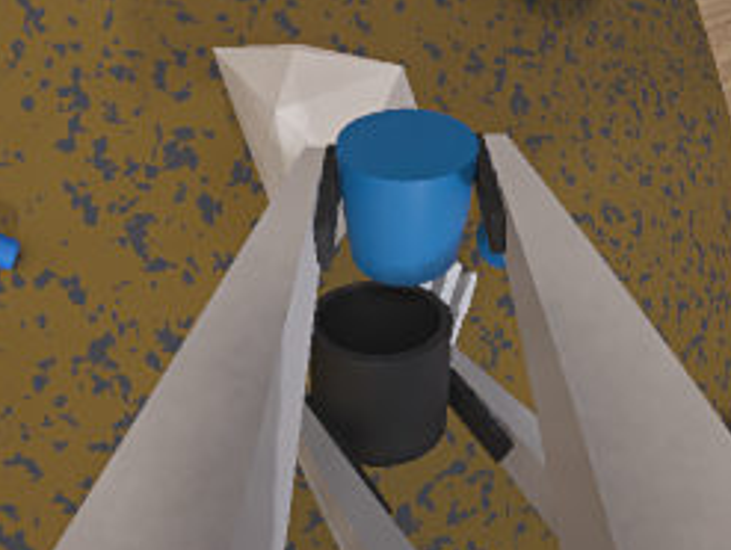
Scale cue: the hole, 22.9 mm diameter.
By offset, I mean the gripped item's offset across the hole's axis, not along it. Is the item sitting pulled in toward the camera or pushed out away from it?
Pushed out away from the camera, 2.2 mm.

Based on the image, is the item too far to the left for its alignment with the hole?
No

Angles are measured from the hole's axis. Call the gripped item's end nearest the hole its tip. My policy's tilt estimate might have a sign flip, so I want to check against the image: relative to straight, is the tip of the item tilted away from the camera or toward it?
The tip is tilted away from the camera.

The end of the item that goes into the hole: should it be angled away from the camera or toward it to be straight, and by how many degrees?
Toward the camera, 9°
